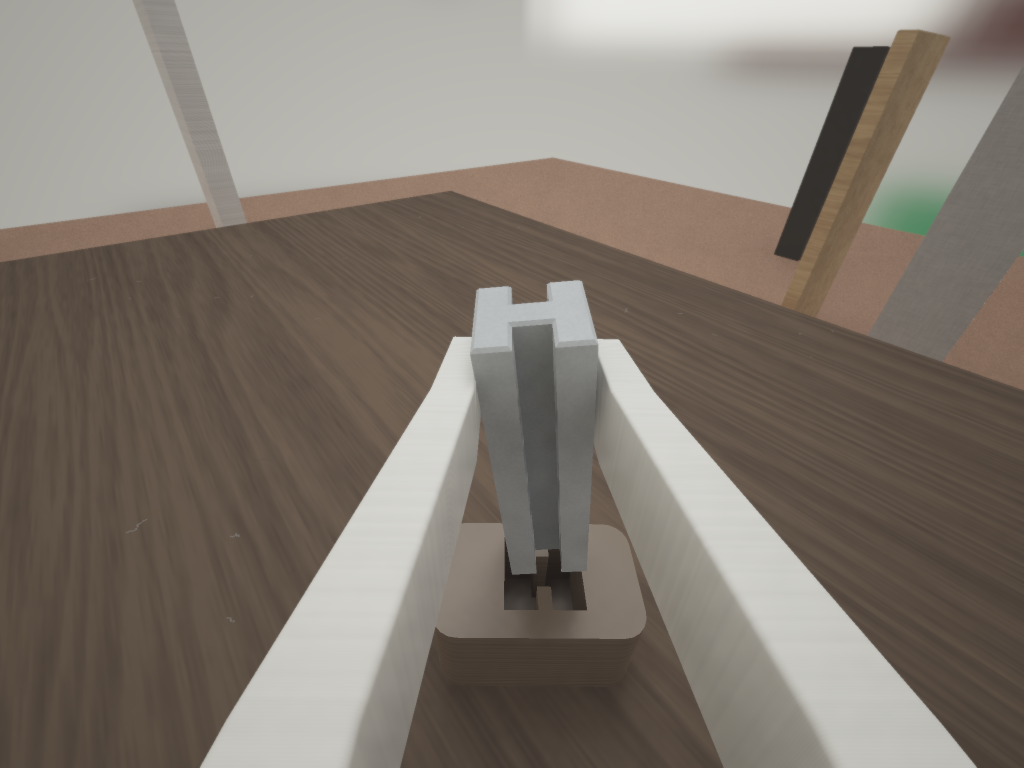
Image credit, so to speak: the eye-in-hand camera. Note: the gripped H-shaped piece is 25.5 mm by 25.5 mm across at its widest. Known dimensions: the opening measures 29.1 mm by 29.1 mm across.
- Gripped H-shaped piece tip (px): (546, 539)
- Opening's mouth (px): (543, 571)
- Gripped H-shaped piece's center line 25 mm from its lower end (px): (544, 500)
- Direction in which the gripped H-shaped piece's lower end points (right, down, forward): [0.09, 0.75, 0.66]
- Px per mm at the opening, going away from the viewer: 2.5
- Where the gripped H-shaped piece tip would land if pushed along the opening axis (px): (544, 560)
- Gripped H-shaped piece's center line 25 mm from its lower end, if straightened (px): (552, 494)
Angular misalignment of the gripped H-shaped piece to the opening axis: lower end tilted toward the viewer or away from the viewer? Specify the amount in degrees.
6 degrees away
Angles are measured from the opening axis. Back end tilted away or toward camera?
toward
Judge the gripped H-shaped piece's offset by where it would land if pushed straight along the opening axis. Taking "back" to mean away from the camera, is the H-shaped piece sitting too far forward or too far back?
too far back
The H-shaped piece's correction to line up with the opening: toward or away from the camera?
Toward
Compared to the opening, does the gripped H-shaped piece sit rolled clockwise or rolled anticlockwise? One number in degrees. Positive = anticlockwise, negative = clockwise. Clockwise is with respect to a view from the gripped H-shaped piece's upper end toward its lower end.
0
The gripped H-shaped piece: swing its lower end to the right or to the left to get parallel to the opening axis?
Left
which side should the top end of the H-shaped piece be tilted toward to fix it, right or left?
right
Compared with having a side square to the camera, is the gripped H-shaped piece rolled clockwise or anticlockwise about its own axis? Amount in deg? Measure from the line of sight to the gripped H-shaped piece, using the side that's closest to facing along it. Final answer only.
0 degrees
